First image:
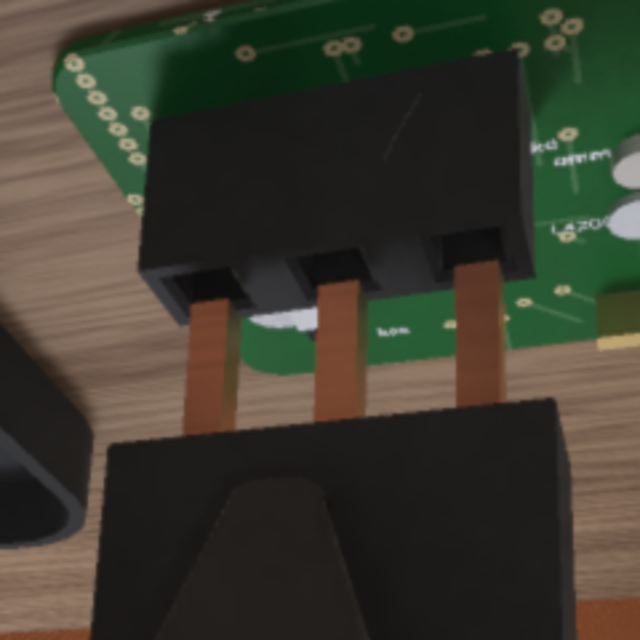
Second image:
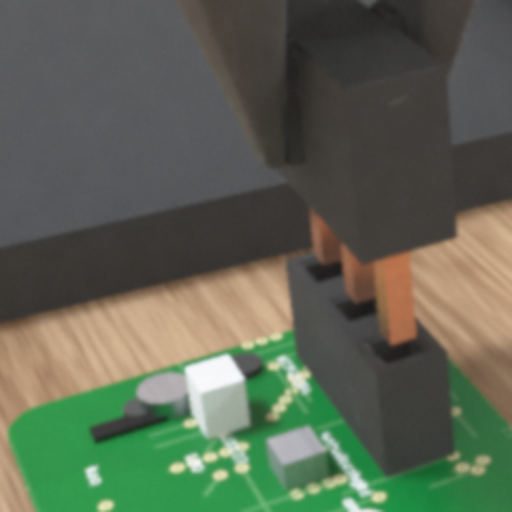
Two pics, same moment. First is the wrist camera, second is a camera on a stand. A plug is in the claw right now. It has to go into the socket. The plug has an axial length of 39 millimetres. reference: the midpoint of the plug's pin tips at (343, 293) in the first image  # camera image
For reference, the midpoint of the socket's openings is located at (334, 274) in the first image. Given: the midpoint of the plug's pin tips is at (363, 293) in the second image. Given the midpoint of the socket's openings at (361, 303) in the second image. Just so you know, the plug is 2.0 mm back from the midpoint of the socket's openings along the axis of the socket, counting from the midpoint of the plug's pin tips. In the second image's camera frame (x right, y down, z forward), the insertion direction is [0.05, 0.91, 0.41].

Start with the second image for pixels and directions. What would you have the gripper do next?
Move the plug 0.9 mm further from the camera. Then push it straight in.
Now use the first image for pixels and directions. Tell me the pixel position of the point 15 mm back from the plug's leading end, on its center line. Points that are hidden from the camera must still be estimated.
(339, 449)
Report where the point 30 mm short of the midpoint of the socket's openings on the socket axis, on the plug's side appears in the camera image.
(323, 595)
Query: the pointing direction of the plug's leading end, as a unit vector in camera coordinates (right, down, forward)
[0.05, -0.95, 0.30]
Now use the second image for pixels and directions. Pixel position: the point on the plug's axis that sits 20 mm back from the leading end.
(350, 162)
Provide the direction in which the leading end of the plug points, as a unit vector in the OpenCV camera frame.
[0.05, 0.91, 0.41]
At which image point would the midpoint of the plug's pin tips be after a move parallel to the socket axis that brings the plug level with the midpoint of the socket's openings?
(364, 306)
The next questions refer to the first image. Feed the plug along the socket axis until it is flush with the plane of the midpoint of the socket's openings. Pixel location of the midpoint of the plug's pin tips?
(344, 273)
